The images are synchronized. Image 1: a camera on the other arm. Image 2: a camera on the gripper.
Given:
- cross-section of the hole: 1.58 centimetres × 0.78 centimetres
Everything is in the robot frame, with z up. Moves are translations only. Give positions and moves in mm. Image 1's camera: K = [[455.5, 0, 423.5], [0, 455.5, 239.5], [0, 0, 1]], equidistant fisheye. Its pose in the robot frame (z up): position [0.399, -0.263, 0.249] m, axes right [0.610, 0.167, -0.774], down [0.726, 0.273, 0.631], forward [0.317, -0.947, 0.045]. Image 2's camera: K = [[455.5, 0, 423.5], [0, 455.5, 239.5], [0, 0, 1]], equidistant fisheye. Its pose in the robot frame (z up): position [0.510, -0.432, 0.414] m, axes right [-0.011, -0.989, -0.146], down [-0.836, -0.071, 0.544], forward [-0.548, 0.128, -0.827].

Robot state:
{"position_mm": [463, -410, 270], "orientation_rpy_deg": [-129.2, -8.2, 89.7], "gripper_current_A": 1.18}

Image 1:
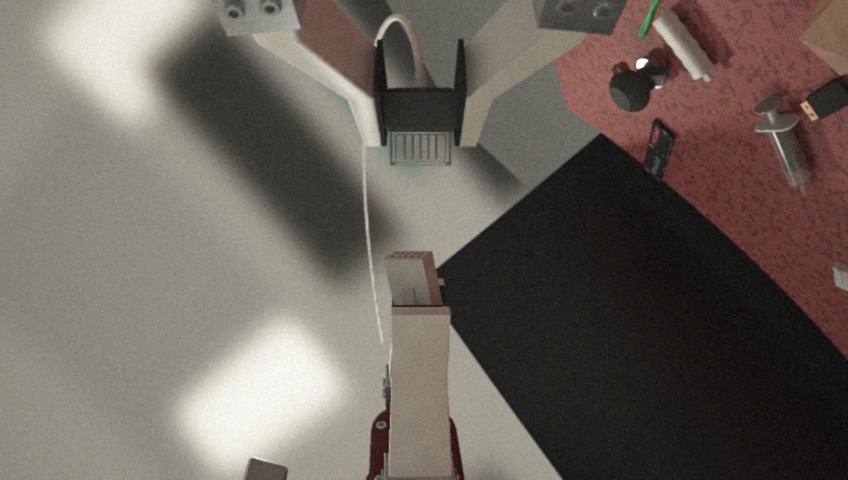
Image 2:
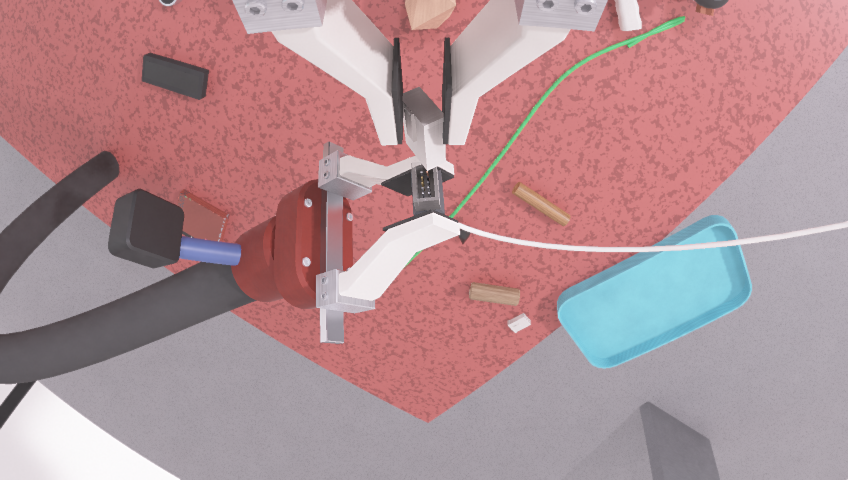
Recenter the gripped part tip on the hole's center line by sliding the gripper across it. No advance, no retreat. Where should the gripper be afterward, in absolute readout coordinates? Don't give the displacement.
[465, -406, 267]
